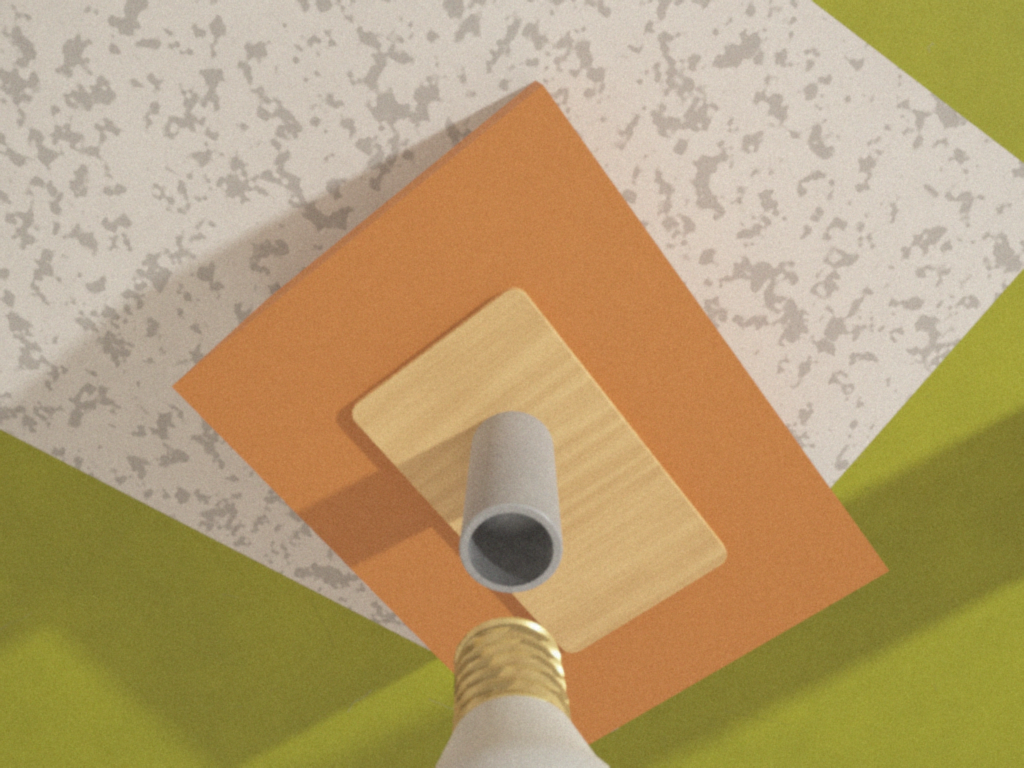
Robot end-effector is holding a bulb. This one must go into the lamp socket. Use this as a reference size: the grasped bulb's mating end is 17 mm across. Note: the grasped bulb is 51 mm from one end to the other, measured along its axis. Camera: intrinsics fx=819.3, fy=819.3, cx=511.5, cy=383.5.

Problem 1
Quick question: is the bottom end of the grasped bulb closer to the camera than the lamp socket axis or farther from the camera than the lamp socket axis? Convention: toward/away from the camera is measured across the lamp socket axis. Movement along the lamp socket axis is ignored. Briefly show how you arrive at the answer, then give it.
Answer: Leading end at (507, 657), lamp socket at (510, 550)
Gap along the axis ≈ 39.5 mm
Pushed straight in, it lands at (509, 526)
Its miss has a component of 24.1 px closer to the camera
Scale that way ≈ 4.28 px/mm
Offset = 24.1 / 4.28 = 5.6 mm
So: Closer
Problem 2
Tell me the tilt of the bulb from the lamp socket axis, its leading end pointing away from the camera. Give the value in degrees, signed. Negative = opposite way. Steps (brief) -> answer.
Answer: Leading end at (507, 657)
10 mm back along its center line: (510, 705)
If it were straight, that would be at (506, 703)
The difference has a component of 1.8 px farther from the camera
At about 5.48 px/mm, that's 1.8 / 5.48 = 0.3 mm
Its tail end leans asin(0.3 / 10) = 2° that way, so its leading end points closer to the camera
So: -2
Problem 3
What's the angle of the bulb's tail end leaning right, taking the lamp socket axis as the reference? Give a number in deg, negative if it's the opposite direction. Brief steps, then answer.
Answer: Leading end at (507, 657)
10 mm back along its center line: (510, 705)
If it were straight, that would be at (506, 703)
The difference has a component of 4.4 px right
At about 6.9 px/mm, that's 4.4 / 6.9 = 0.6 mm
Its tail end leans asin(0.6 / 10) = 3° that way, so its leading end points left
So: 3
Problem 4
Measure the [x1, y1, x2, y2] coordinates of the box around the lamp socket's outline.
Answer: [468, 512, 553, 586]
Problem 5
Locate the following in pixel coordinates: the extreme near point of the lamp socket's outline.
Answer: (511, 512)
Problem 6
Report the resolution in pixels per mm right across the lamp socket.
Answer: 4.9
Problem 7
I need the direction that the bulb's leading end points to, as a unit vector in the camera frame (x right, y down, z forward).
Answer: [-0.06, -0.39, 0.92]
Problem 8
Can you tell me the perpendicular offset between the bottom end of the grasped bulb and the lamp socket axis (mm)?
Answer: 5.6
